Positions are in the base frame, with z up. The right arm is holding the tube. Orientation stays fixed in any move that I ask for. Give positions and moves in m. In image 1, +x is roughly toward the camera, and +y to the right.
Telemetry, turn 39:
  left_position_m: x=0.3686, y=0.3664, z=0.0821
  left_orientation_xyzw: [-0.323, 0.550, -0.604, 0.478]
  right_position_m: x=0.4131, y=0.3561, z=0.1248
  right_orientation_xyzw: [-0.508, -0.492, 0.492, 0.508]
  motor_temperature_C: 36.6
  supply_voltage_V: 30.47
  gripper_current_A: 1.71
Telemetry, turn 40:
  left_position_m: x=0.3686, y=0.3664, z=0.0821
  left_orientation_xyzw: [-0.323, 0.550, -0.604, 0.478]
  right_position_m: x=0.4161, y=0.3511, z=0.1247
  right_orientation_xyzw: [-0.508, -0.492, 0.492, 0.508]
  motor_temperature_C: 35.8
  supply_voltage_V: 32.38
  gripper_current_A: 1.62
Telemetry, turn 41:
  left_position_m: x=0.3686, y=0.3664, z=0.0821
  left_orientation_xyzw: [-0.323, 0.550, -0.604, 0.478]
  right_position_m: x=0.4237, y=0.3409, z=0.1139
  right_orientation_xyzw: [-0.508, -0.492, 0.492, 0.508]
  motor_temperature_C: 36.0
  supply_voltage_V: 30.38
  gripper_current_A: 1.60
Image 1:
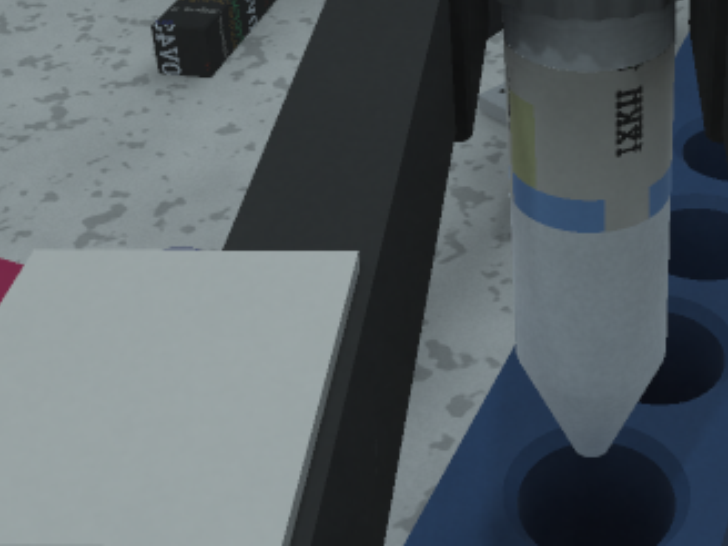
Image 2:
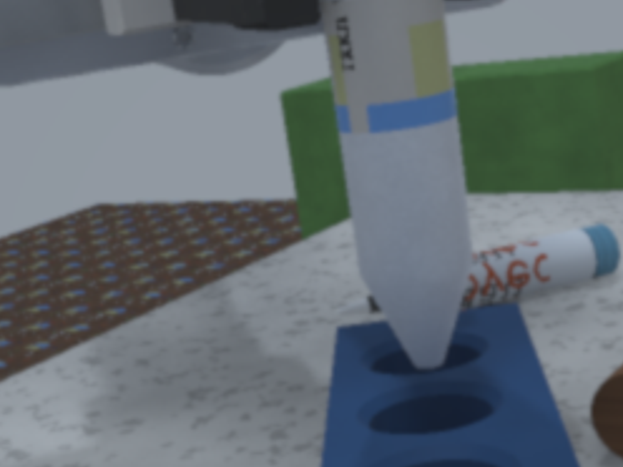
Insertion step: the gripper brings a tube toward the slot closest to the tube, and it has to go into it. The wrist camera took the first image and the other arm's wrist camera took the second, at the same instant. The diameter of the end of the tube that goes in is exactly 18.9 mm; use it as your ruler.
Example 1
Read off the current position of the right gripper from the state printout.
x=0.4237, y=0.3409, z=0.1139

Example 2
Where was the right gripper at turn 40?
x=0.4161, y=0.3511, z=0.1247
